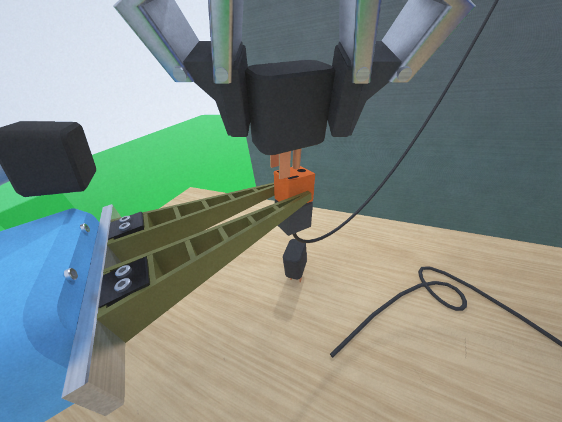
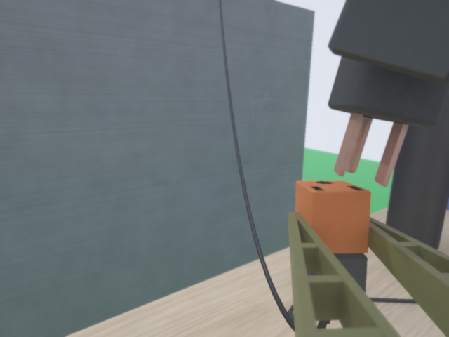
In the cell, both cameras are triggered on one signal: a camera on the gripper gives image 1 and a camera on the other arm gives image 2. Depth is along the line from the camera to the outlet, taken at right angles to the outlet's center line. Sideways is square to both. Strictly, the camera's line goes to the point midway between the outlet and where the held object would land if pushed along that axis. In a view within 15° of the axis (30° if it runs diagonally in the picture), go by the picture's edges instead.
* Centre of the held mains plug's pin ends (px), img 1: (287, 169)
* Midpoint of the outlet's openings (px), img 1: (294, 172)
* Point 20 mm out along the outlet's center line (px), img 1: (295, 140)
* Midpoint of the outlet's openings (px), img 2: (330, 185)
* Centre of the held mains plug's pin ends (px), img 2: (353, 175)
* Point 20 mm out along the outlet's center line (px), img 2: (332, 126)
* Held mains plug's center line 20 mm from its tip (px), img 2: (373, 112)
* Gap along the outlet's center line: 4.7 mm
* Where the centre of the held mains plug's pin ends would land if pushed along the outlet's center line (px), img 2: (353, 189)
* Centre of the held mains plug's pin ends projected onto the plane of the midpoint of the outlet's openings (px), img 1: (287, 177)
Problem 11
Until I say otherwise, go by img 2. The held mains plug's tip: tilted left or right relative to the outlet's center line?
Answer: Left
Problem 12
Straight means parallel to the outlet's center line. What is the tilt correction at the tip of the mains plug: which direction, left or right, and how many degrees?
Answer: Right, 13.7°
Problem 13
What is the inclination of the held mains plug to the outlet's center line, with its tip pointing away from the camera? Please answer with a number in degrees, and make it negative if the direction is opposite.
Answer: 1.3
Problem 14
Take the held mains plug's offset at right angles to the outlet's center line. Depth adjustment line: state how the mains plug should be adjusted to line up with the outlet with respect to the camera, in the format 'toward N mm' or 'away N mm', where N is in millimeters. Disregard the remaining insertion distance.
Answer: away 5.7 mm
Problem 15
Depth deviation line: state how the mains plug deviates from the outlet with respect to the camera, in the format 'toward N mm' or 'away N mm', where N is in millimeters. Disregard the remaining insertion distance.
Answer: toward 5.7 mm
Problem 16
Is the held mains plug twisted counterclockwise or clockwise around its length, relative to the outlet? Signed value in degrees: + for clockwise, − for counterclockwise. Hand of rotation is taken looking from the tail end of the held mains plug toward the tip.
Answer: 6.7
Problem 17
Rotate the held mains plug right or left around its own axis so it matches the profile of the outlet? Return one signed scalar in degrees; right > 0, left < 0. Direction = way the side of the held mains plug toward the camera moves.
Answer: 6.7
